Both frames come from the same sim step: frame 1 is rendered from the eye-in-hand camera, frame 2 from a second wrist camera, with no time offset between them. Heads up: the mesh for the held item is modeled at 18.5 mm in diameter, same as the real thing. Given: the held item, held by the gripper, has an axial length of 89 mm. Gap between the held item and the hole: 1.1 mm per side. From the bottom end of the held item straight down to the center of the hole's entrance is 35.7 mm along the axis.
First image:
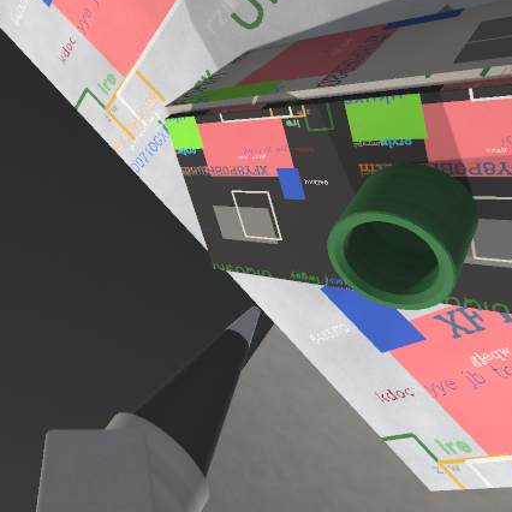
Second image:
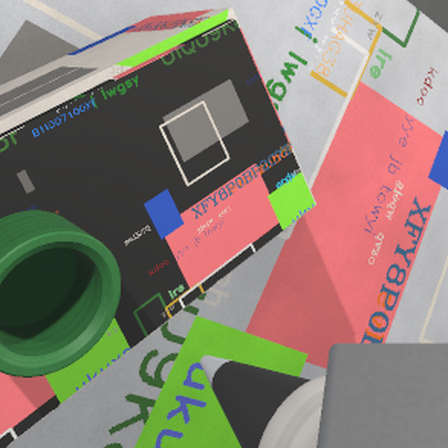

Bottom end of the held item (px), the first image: [255, 309]
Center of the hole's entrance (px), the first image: [386, 262]
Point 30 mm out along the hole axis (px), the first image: [340, 347]
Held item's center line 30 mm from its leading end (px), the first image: [179, 425]
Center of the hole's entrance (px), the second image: [51, 303]
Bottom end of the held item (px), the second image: [205, 360]
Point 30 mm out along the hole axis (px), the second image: [99, 353]
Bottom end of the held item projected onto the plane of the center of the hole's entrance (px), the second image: [132, 303]
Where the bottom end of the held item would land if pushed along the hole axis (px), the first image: [322, 219]
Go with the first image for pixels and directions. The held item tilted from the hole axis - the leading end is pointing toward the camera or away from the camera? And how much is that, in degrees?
Toward, 1.2°
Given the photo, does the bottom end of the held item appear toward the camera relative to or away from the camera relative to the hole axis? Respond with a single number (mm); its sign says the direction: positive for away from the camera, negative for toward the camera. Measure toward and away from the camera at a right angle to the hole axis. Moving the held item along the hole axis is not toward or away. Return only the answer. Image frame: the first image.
-1.6
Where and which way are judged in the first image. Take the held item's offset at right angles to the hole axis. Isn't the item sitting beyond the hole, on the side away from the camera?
No
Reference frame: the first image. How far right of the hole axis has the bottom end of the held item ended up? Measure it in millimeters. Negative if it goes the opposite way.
-16.6
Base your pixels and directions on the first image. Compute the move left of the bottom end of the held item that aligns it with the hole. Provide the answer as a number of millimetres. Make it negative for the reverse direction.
-16.6
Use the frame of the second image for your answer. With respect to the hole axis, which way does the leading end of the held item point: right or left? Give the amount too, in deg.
Right, 2.0°
